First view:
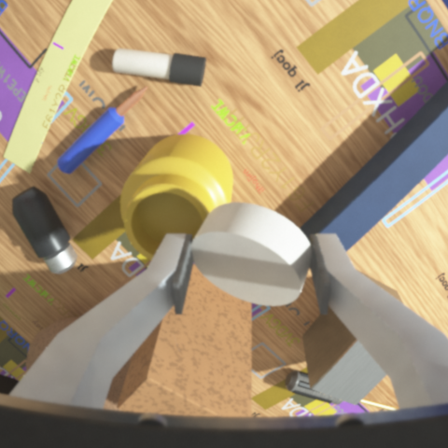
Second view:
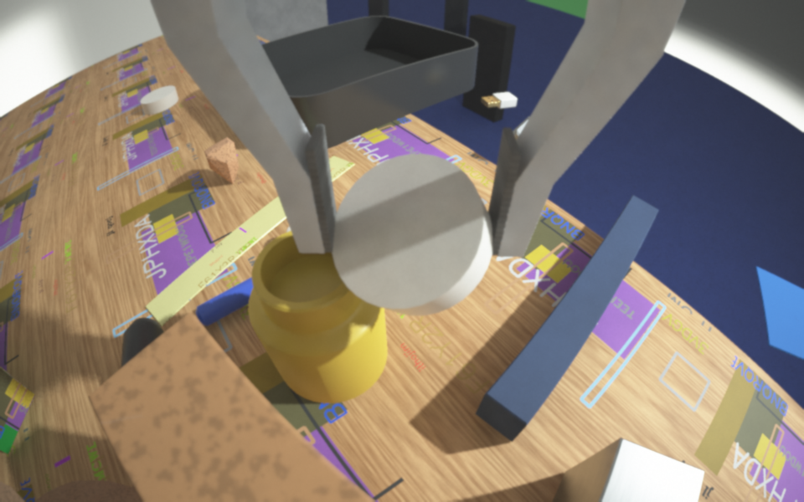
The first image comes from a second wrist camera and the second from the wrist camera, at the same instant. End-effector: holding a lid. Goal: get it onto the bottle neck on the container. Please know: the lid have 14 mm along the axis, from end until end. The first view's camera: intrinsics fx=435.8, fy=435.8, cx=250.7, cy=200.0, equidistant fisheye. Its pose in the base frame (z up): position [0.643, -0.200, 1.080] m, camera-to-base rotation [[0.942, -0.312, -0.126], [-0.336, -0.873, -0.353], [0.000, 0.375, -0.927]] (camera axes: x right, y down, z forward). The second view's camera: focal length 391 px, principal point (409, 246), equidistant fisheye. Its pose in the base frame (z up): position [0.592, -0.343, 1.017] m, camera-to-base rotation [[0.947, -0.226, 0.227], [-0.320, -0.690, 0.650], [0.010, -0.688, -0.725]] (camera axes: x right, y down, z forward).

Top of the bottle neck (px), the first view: (166, 227)
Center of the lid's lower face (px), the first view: (258, 242)
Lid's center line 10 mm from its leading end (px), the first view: (248, 263)
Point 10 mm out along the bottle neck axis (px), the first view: (162, 238)
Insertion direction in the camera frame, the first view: [0.00, -0.37, 0.93]
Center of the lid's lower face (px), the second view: (420, 242)
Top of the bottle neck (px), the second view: (304, 264)
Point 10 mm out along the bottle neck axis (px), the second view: (298, 242)
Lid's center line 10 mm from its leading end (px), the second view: (407, 231)
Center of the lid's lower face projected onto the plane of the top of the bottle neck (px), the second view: (419, 268)
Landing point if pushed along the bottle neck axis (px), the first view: (257, 228)
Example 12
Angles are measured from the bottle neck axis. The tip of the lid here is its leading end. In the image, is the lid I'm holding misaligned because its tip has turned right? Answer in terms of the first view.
Yes
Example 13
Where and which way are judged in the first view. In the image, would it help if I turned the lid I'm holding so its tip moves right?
No
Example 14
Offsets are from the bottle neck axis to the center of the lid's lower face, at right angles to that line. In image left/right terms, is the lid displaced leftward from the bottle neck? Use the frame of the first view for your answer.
No
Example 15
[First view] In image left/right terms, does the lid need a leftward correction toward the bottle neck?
Yes
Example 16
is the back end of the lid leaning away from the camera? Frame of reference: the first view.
yes
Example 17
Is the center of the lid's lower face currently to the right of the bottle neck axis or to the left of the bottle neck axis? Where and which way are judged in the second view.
Right
